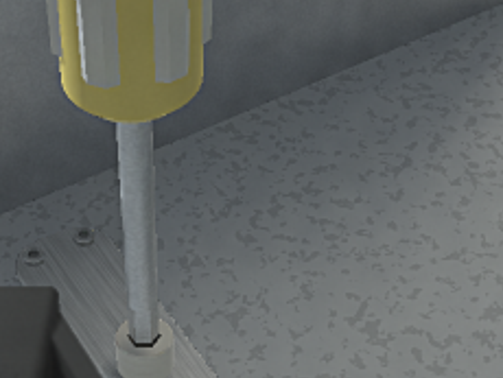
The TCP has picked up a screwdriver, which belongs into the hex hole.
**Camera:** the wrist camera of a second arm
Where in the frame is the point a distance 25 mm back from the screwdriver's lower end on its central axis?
(139, 245)
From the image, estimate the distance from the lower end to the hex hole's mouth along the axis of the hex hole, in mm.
0
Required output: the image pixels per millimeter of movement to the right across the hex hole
5.0
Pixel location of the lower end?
(143, 334)
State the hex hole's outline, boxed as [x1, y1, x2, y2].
[127, 324, 160, 347]
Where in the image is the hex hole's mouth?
(144, 335)
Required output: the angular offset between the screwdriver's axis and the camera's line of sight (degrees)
42
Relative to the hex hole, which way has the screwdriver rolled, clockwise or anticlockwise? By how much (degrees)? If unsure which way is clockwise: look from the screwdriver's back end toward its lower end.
0°
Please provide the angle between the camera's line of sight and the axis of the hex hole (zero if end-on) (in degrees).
42
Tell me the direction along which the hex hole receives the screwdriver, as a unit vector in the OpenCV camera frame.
[0.03, 0.62, 0.78]
